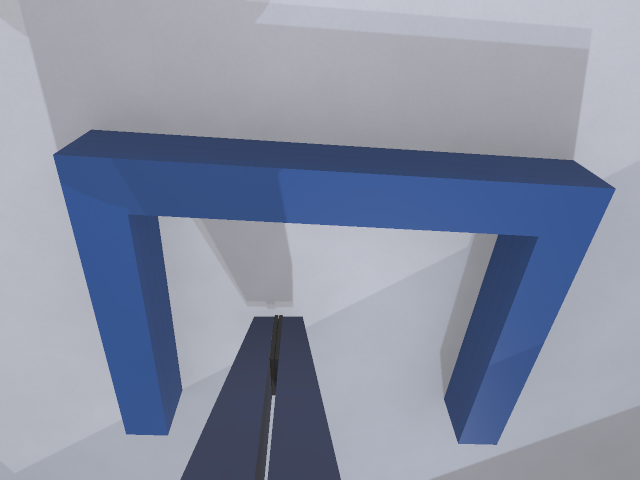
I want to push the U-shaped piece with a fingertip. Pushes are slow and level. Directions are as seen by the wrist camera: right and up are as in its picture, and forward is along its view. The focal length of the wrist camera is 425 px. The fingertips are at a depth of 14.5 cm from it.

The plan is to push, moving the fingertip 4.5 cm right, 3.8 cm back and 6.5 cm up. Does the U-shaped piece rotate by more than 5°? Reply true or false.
false

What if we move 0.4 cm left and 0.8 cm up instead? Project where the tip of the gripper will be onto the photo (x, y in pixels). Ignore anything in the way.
(269, 309)

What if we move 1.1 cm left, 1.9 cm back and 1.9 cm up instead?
(234, 284)
